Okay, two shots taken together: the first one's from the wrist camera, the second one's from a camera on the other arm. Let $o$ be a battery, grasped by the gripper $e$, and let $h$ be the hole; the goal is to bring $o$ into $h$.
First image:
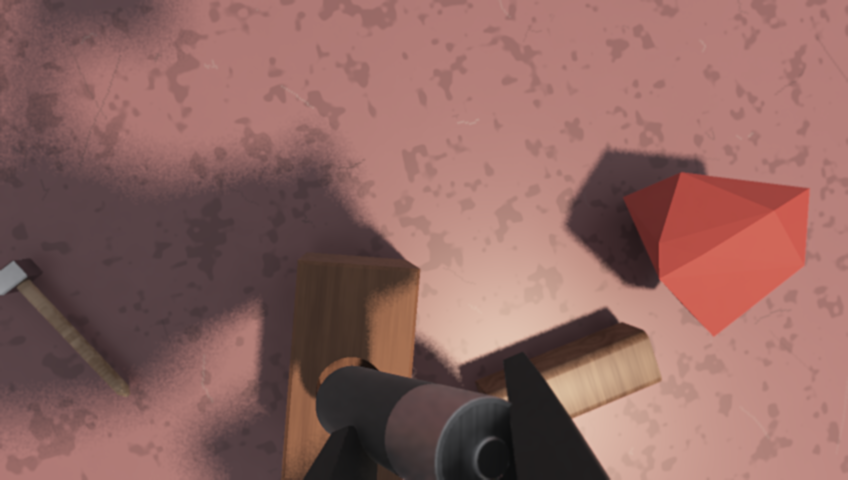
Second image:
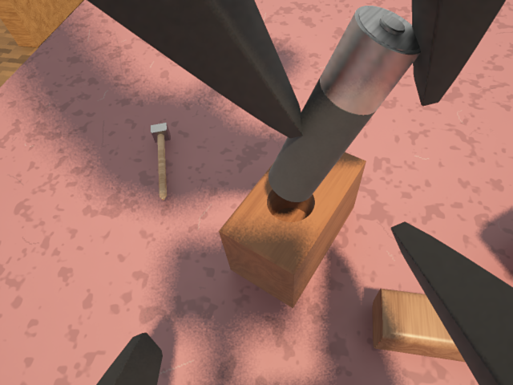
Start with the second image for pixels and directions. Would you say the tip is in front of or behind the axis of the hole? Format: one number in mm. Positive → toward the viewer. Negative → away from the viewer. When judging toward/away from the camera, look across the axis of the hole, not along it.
-1

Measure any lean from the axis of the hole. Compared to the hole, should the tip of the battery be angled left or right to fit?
Right.

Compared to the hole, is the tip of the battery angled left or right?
Left.
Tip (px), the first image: x=349, y=401
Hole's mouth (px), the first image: x=350, y=391
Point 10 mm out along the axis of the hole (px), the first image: x=351, y=403
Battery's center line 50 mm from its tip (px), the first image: x=442, y=438
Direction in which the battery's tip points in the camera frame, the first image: [-0.45, 0.11, 0.89]
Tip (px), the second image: x=291, y=181
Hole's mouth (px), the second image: x=290, y=201
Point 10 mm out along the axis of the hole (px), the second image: x=290, y=186
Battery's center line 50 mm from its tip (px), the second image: x=358, y=77
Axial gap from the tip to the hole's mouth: 12 mm
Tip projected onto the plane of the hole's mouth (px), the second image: x=290, y=199
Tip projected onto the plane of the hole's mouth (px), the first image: x=349, y=388

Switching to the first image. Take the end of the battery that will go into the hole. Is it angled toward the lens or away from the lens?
Away from the lens

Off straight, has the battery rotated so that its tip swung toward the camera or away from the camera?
Away from the camera
